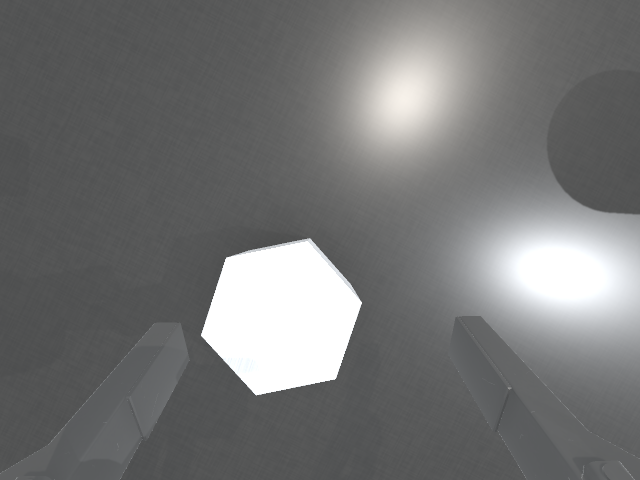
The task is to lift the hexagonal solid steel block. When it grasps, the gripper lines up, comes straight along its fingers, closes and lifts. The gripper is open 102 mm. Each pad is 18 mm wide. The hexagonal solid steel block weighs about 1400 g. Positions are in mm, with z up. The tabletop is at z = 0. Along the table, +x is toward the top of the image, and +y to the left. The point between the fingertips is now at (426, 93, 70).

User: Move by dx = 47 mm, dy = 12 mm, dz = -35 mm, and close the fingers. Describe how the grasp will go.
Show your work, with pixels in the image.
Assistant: Open fingertips: (192, 220) and (396, 216)
Their height above the table: 35 mm
Way in: clear.
The fingers overlap it by 14 mm from their tips.
They meet a corner or a slope.
That's too steep for friction to hold.
Answer: It slips out as the fingers close.

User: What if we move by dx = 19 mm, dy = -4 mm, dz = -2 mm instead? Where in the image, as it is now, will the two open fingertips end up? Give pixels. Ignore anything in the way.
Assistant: (196, 290) and (459, 285)

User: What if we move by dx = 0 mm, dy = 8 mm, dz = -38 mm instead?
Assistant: (203, 312) and (400, 307)

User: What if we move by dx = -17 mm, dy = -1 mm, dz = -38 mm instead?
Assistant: (222, 344) and (418, 339)

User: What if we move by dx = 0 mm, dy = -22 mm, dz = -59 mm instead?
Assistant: (269, 300) and (441, 297)

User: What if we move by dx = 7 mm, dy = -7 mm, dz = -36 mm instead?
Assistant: (231, 300) and (431, 296)

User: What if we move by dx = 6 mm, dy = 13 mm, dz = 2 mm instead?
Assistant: (146, 327) and (418, 321)

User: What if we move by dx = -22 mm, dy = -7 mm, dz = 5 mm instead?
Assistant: (201, 404) and (476, 398)
